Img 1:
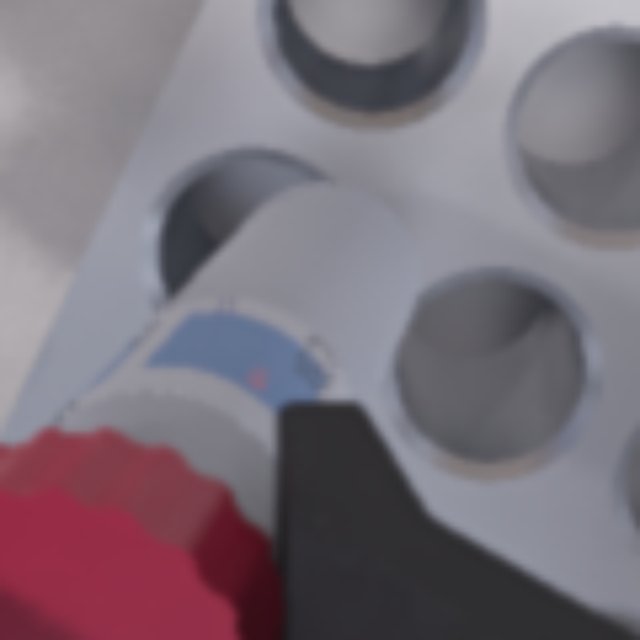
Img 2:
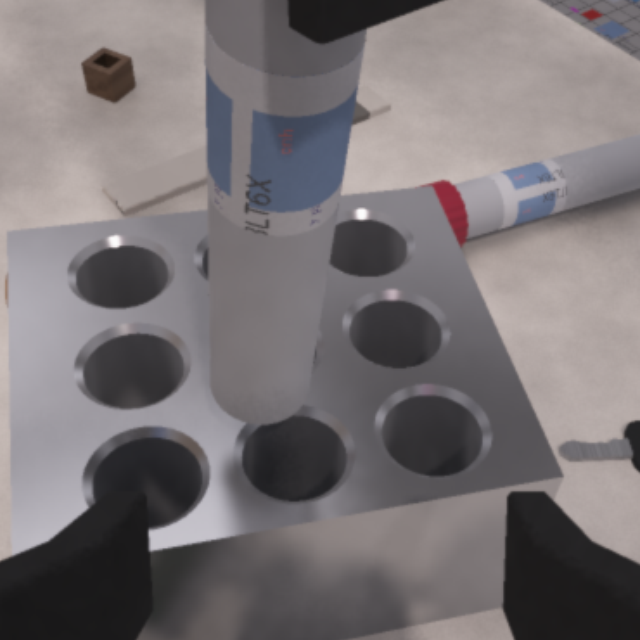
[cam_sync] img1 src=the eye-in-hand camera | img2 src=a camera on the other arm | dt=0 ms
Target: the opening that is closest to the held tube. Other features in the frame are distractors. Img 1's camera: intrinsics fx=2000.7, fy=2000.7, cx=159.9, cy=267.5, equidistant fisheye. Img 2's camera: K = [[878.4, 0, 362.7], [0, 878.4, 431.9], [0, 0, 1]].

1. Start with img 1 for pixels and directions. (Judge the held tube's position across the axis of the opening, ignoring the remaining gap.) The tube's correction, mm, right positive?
-10.1 mm

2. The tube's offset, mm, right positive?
10.1 mm

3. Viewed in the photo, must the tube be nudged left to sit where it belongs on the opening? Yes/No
Yes

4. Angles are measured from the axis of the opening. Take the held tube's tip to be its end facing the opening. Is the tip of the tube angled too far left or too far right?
Too far right

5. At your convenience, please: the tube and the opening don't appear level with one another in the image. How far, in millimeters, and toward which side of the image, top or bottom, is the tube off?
Toward the top, 2.5 mm

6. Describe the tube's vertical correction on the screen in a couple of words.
Move it down
